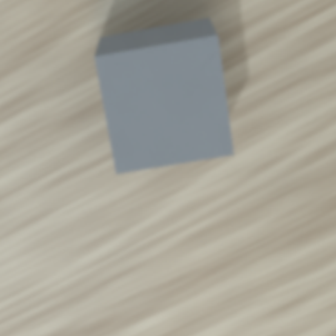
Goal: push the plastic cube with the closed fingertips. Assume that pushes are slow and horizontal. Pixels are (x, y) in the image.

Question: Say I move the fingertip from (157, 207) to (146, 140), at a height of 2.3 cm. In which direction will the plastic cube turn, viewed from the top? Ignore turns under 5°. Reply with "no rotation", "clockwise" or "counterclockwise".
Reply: clockwise
